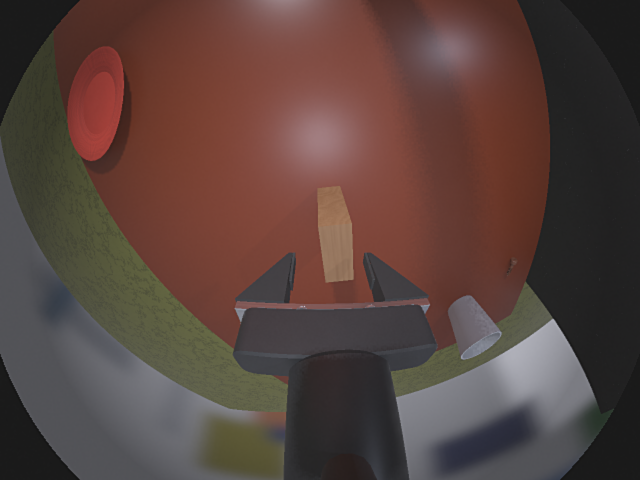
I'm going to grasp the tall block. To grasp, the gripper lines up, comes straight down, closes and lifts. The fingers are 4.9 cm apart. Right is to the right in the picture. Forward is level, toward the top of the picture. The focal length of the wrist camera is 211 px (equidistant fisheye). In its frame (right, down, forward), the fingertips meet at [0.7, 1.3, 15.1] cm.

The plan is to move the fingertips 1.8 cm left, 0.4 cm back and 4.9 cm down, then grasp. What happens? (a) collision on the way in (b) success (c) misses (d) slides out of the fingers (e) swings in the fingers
a

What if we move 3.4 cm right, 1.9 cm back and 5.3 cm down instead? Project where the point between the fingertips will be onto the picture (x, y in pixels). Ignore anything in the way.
[361, 239]

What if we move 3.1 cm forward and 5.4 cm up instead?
[338, 276]

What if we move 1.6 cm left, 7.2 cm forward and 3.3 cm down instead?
[307, 147]

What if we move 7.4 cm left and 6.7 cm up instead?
[198, 331]
